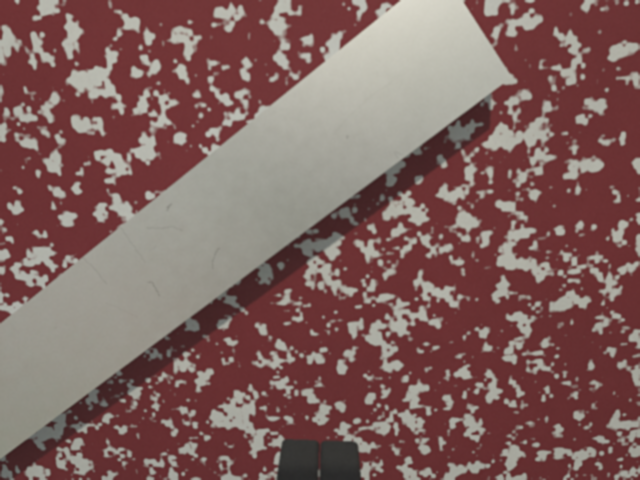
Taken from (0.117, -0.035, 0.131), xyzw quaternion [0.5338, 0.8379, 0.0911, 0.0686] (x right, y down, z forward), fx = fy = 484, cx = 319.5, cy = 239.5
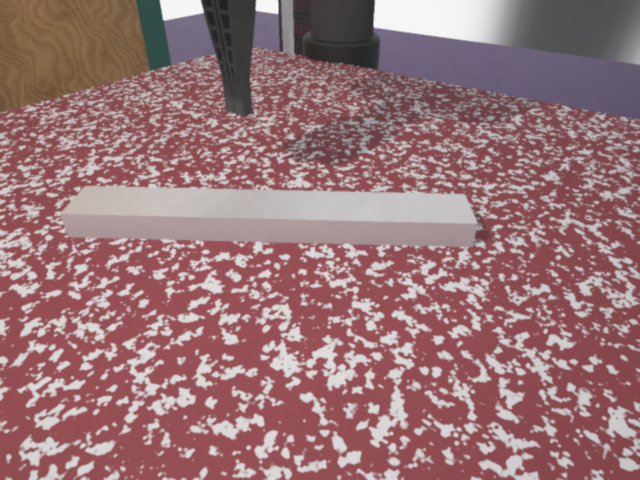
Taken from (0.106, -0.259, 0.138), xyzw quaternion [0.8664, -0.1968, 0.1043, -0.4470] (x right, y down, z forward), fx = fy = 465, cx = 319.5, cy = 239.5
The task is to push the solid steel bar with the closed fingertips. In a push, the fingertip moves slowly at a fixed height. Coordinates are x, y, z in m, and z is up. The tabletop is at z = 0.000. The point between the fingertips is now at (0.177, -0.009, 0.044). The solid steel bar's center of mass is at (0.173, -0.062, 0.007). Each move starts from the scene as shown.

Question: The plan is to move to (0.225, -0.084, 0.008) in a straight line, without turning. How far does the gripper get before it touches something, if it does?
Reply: About 0.081 m

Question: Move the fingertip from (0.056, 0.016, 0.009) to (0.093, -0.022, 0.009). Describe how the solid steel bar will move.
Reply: It slides along with almost no turn.

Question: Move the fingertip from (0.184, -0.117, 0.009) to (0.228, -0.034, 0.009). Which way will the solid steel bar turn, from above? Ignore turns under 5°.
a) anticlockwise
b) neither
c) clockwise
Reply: a

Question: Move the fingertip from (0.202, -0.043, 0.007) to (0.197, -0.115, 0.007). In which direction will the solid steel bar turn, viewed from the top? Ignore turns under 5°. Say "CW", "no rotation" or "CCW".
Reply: CW

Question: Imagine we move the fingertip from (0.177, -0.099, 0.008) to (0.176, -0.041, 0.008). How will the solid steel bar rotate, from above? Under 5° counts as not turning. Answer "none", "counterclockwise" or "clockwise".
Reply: counterclockwise

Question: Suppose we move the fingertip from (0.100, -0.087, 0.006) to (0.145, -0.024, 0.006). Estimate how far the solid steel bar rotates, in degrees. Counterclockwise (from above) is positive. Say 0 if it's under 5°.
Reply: -22

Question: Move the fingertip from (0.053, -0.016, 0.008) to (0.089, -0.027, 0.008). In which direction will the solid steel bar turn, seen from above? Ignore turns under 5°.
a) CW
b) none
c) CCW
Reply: b

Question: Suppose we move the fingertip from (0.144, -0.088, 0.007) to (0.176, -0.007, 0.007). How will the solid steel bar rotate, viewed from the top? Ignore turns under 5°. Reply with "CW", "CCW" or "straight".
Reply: CW

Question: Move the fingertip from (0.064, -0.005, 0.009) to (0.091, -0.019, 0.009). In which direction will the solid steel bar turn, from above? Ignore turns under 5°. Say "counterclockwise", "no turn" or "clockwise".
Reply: no turn
